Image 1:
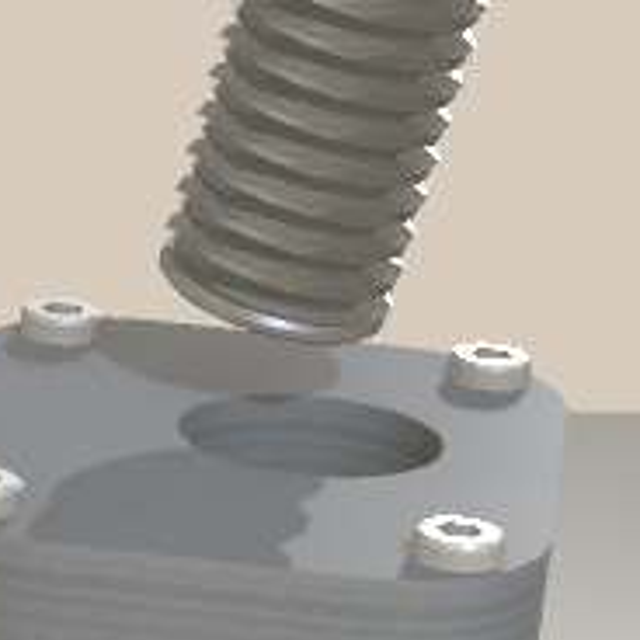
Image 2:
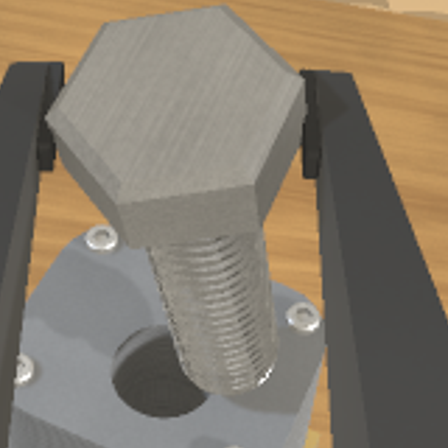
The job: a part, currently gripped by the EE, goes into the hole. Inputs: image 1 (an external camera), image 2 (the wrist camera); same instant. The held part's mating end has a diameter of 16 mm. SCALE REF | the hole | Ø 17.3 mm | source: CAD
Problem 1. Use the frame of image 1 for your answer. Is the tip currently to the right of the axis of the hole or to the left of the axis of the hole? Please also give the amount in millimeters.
4 mm left
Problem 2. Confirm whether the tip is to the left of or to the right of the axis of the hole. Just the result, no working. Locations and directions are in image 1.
Left
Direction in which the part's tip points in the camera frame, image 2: [0.11, 0.57, 0.81]
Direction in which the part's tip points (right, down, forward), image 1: [-0.25, 0.79, 0.56]
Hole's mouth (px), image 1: (310, 434)
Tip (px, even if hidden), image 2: (228, 350)
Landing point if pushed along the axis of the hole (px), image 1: (261, 387)
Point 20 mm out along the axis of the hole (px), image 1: (342, 121)
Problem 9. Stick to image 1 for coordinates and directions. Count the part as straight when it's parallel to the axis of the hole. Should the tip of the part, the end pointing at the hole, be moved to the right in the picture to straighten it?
Yes
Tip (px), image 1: (269, 295)
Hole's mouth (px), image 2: (164, 370)
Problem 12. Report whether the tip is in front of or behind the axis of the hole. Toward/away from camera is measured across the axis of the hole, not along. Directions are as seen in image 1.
Behind
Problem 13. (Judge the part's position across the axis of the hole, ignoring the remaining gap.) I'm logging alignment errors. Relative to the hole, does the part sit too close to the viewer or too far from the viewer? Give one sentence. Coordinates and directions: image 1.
It sits too far from the viewer.
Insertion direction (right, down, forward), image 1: [-0.07, 0.87, 0.49]
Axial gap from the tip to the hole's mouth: 6 mm
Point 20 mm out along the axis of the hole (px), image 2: (166, 297)
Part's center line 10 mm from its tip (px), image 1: (313, 151)
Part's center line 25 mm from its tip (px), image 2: (212, 276)
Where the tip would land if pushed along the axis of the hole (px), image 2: (226, 371)
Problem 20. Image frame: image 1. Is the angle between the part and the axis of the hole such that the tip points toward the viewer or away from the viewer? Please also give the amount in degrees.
5° away
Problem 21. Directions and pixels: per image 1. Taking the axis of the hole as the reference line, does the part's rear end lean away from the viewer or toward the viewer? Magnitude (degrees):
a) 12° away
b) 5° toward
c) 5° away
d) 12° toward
b
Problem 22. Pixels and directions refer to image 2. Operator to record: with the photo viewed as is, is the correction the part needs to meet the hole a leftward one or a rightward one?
Leftward
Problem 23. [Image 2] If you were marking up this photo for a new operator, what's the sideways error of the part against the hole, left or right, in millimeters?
Right, 10 mm
